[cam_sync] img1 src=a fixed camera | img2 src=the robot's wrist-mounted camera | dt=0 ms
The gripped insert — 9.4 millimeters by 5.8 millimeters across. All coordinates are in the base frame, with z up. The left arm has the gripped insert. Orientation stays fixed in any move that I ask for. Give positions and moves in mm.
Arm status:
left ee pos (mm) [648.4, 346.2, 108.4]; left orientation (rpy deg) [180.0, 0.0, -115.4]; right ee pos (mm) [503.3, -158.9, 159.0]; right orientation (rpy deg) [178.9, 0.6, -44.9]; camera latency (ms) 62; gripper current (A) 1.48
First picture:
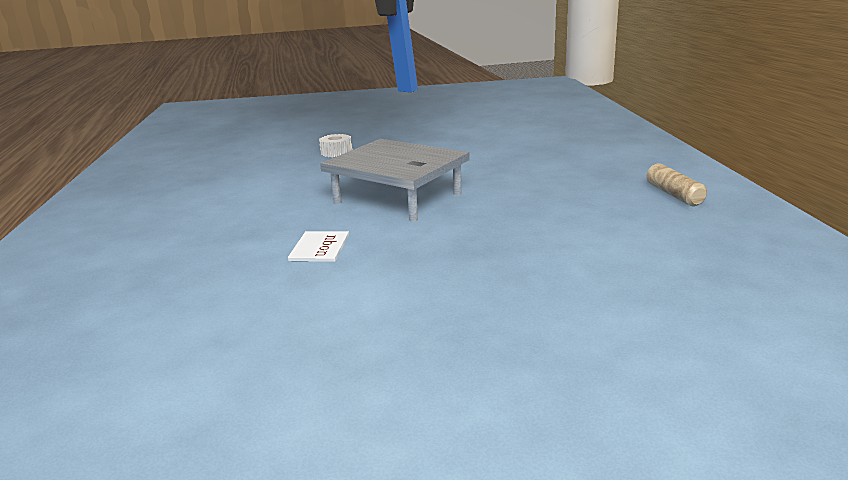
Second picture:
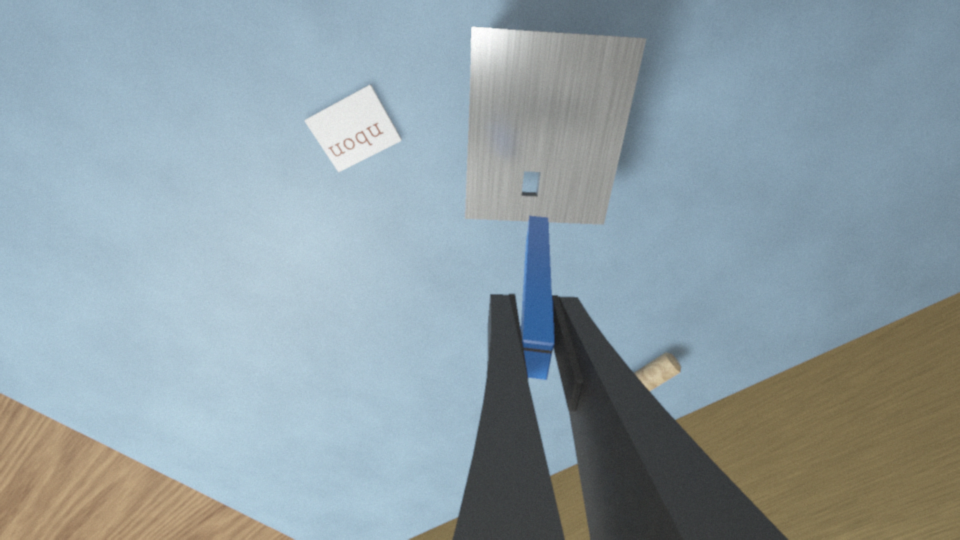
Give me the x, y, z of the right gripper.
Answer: [503.3, -158.9, 159.0]
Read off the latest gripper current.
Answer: 1.48 A
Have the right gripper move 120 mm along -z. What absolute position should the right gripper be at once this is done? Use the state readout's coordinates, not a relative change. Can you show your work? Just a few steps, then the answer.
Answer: Now at [503.3, -158.9, 159.0]
Move by [0.0, 0.0, -120.0]
x: 503.3 + 0.0 = 503.3
y: -158.9 + 0.0 = -158.9
z: 159.0 - 120.0 = 39.0
Answer: [503.3, -158.9, 39.0]
